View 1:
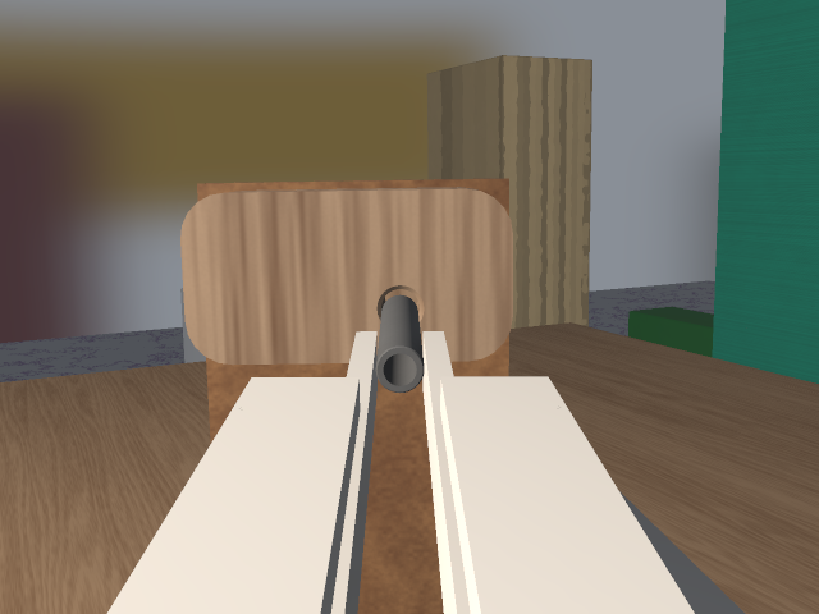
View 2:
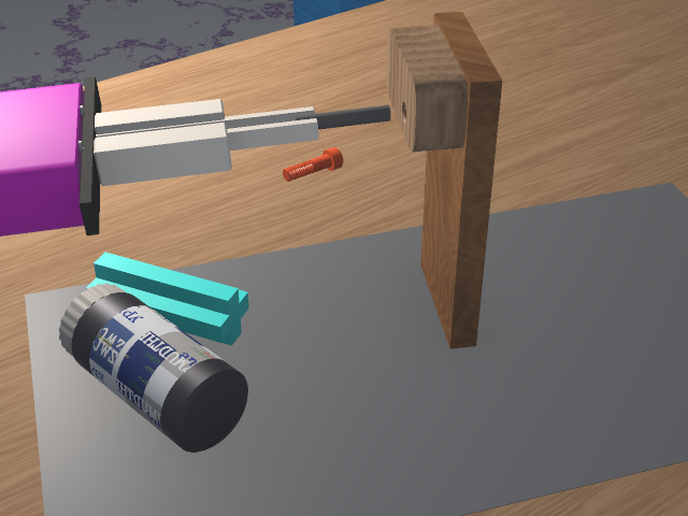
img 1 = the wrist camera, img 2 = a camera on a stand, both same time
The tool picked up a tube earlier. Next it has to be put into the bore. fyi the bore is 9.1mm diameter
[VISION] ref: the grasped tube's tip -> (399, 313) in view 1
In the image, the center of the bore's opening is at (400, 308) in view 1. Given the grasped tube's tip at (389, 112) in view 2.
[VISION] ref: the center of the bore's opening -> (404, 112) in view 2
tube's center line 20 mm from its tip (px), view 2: (351, 117)
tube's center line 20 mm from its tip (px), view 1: (400, 332)
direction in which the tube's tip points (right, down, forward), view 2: [0.98, -0.13, 0.12]
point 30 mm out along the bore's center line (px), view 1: (398, 331)
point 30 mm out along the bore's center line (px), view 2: (347, 116)

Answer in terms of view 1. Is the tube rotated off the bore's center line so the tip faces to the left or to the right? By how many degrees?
0.9 deg left
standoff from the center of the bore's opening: 7.9 mm
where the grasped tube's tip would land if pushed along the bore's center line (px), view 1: (400, 307)

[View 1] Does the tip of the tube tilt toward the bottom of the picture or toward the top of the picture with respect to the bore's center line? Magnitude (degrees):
2.4 deg up

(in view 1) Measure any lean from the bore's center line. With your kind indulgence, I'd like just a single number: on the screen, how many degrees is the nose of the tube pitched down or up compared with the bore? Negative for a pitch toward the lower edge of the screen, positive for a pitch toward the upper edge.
+2.4°
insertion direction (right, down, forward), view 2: [0.99, -0.09, 0.13]
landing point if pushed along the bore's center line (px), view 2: (404, 111)
